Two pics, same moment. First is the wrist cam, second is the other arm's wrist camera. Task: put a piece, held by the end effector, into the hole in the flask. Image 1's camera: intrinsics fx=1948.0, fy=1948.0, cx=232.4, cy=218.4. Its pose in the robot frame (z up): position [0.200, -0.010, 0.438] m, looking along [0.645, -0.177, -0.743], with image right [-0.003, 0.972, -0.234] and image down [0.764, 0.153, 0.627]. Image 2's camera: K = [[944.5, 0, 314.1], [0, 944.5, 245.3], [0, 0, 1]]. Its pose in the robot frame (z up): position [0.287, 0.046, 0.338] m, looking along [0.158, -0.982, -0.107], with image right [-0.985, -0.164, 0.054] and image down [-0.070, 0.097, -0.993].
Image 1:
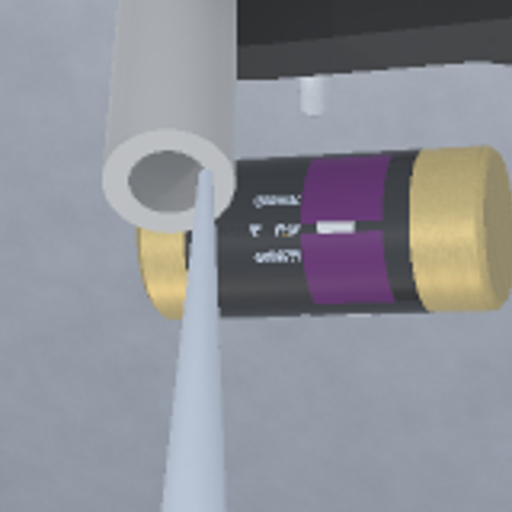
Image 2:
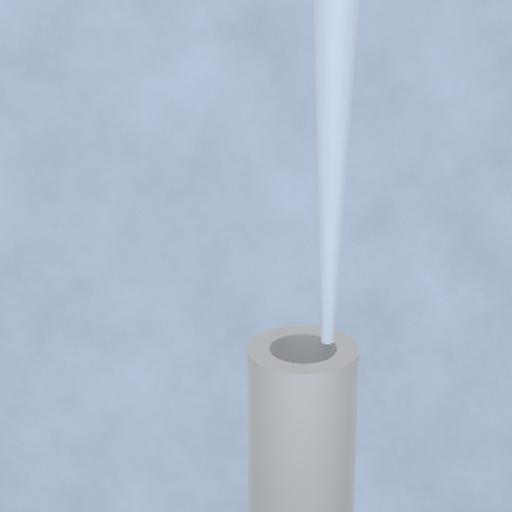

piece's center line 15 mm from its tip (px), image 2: (331, 186)
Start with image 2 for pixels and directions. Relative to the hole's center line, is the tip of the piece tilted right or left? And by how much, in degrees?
0 degrees
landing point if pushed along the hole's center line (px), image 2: (326, 365)
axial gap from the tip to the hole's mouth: 0.0024 m
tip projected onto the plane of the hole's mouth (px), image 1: (206, 155)
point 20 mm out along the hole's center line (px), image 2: (305, 148)
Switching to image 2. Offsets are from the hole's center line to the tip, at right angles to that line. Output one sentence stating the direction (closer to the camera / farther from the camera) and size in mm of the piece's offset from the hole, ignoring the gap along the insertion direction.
The piece is 3.6 mm closer to the camera.
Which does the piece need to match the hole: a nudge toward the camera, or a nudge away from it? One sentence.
It needs a nudge away from the camera.
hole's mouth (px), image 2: (303, 348)
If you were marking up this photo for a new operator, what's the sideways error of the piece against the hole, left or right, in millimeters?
Right, 2.3 mm
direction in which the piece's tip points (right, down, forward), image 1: [0.01, -0.64, 0.77]
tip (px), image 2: (327, 341)
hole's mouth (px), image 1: (168, 182)
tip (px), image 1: (206, 174)
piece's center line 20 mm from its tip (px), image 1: (199, 346)
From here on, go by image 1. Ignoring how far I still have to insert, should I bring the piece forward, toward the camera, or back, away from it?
I should bring it back.
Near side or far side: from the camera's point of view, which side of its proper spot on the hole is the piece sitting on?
Near side
